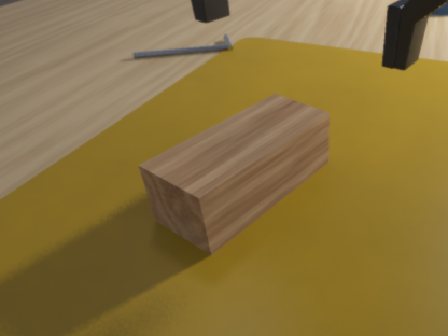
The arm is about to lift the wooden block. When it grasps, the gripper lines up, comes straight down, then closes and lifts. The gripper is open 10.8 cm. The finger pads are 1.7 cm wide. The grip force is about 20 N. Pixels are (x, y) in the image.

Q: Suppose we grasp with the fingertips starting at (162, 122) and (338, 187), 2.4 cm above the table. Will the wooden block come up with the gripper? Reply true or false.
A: true
